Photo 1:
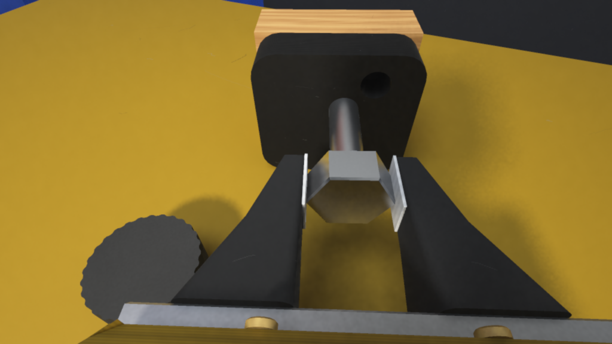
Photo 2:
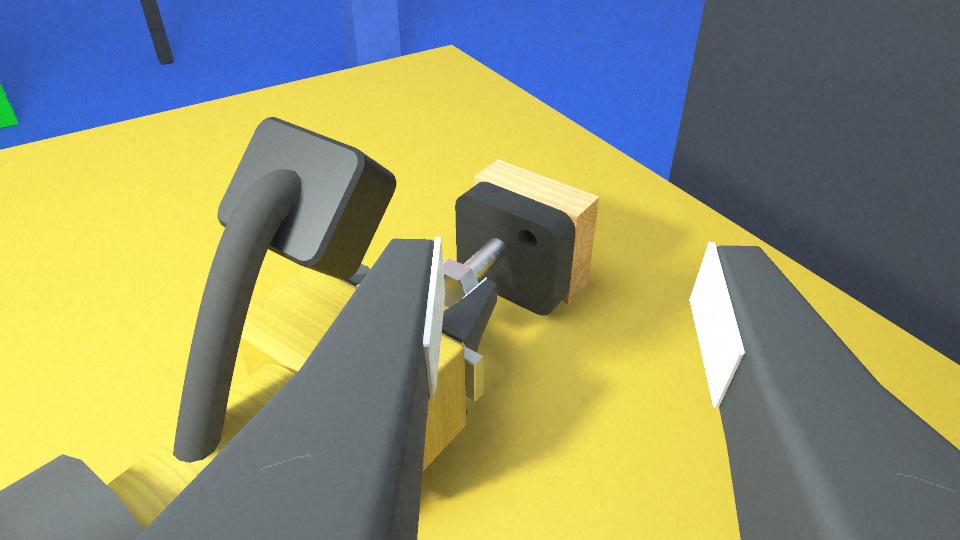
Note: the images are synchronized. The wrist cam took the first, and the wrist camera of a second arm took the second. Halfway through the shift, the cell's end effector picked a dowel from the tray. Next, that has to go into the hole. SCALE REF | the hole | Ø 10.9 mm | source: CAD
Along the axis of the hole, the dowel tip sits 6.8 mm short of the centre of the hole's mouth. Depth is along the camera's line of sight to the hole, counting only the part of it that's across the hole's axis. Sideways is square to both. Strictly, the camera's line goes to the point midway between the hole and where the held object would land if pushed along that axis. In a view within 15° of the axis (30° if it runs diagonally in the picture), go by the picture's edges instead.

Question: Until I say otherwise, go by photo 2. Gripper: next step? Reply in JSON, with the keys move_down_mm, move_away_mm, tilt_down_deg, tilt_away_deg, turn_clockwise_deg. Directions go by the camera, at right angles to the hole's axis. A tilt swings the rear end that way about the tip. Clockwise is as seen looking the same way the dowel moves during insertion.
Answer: {"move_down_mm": 6.6, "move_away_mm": -10.4, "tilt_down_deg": -2, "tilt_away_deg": -2, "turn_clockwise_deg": 0}
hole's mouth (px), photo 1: (375, 85)
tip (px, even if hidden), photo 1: (343, 107)
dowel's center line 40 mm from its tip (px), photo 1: (350, 201)
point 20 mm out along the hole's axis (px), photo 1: (382, 121)
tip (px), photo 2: (499, 245)
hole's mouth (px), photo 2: (527, 239)
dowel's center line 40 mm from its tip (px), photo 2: (450, 291)
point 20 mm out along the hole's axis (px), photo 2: (503, 260)
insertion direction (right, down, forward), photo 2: [0.59, -0.51, 0.62]
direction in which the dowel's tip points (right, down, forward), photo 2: [0.58, -0.54, 0.60]
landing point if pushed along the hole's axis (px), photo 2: (507, 238)
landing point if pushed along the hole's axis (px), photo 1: (342, 96)
